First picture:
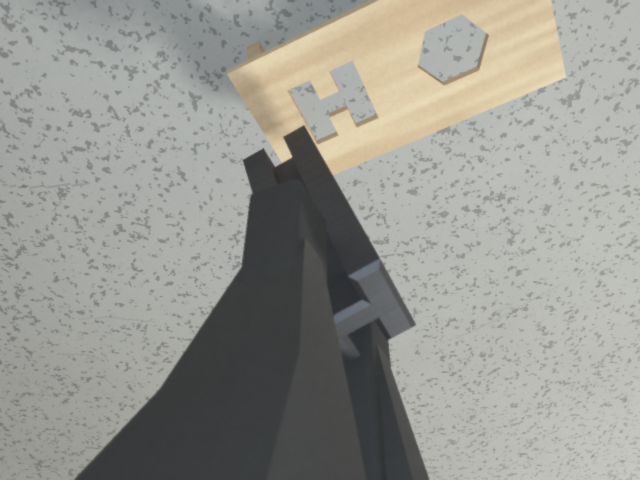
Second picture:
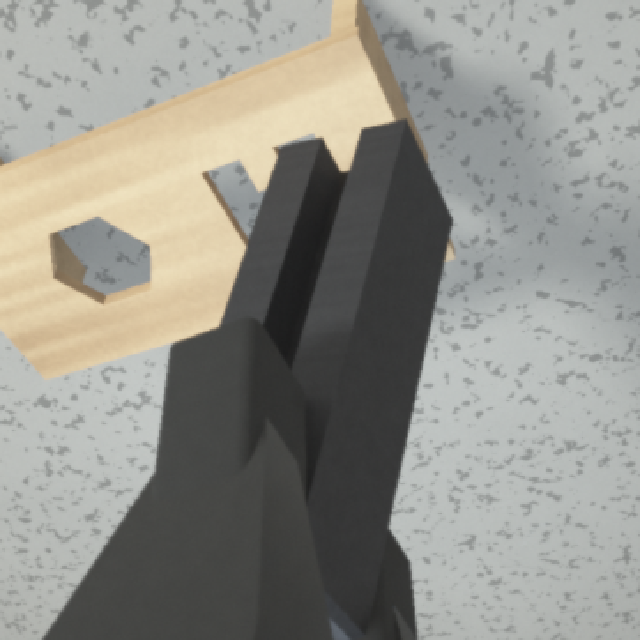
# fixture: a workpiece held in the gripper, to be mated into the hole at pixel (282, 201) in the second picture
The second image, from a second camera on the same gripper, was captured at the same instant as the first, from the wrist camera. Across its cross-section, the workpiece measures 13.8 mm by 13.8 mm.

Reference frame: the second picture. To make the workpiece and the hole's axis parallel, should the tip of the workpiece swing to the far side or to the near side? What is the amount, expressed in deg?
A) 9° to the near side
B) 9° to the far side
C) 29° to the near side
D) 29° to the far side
B

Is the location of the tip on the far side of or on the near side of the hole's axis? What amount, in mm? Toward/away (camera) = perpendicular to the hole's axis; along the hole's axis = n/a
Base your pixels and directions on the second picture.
Near side, 9.9 mm

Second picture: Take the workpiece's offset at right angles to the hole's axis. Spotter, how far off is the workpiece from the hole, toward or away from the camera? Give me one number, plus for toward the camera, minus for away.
+9.9 mm

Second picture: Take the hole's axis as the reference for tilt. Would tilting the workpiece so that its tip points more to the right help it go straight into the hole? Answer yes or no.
no

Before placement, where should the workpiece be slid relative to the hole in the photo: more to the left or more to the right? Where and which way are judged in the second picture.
It should be slid more to the left.

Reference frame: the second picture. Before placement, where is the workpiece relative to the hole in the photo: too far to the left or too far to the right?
It's too far to the right.
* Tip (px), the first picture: [288, 168]
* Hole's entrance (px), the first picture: [334, 104]
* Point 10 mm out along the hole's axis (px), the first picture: [338, 130]
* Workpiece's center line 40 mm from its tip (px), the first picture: [340, 284]
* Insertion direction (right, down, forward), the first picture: [-0.07, -0.66, 0.75]
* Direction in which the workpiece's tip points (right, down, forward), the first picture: [-0.23, -0.53, 0.82]
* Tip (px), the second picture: [369, 178]
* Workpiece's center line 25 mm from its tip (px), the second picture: [316, 371]
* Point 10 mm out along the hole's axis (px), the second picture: [275, 257]
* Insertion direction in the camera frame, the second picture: [0.07, -0.75, 0.65]
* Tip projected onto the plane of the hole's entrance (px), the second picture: [371, 133]
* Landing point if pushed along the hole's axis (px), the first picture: [287, 146]

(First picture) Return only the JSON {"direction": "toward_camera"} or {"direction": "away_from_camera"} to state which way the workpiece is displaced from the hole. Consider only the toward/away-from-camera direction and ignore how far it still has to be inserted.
{"direction": "away_from_camera"}

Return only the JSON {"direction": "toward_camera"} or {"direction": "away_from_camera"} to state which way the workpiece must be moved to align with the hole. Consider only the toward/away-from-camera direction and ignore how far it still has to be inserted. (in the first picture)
{"direction": "toward_camera"}
